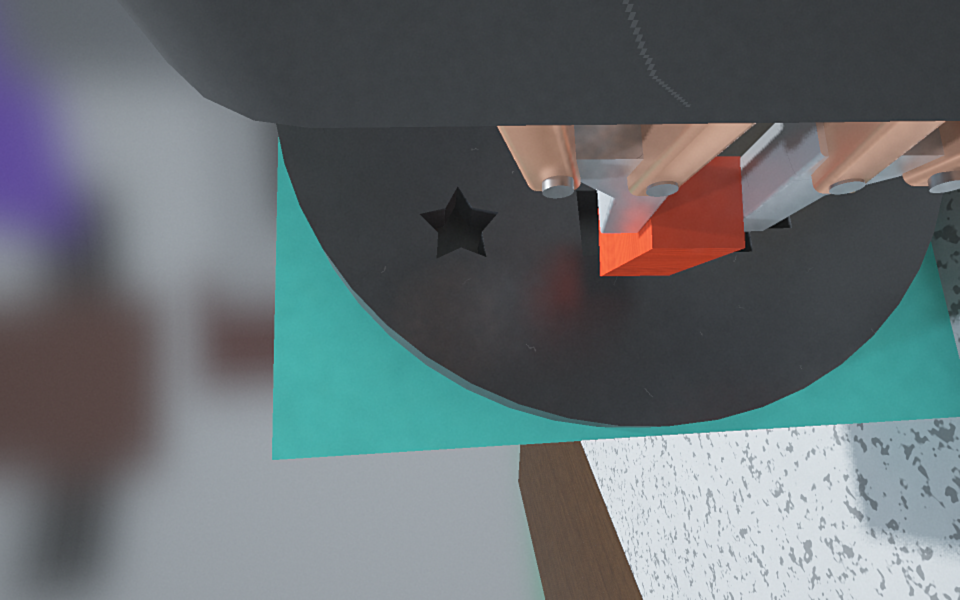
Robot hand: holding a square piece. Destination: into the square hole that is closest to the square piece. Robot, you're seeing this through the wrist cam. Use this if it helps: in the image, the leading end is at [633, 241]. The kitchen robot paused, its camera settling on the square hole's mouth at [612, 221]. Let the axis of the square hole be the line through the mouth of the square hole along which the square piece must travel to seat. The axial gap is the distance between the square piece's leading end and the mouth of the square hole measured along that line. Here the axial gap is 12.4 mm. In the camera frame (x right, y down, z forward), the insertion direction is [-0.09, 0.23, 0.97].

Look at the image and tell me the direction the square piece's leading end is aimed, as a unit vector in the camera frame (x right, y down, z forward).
[-0.03, 0.09, 1.00]
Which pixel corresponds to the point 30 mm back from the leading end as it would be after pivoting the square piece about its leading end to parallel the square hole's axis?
[686, 192]
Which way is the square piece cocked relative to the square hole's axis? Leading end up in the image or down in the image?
up
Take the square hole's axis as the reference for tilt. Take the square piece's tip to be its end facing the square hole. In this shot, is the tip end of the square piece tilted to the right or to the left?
It's tilted to the right.
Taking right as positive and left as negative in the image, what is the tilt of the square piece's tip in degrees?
3.5°
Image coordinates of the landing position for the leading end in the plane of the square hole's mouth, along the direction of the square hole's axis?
[617, 257]
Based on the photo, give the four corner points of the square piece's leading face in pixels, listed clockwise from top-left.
[598, 208], [665, 208], [668, 275], [600, 276]
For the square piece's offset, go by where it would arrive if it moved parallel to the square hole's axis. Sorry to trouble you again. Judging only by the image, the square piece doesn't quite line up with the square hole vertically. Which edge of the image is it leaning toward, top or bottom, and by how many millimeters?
Bottom, 10.0 mm
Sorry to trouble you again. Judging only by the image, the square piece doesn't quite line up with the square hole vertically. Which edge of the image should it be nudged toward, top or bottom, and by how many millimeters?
Top, 10.0 mm
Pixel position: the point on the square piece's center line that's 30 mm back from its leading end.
[678, 213]
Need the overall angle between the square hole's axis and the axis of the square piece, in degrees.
9.1°
